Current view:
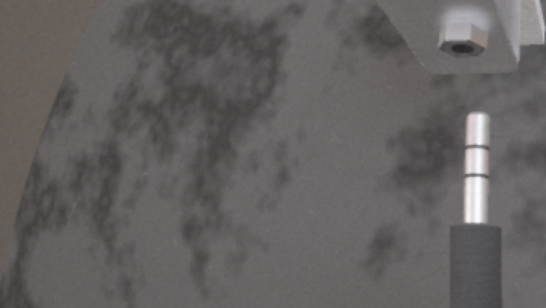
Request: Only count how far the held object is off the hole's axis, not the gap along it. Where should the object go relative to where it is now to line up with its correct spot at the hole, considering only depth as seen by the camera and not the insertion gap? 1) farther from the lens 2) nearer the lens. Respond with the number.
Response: 1
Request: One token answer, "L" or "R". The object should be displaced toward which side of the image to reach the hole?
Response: L
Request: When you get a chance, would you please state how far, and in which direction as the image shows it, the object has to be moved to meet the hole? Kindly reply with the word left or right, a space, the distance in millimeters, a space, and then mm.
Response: left 5.4 mm
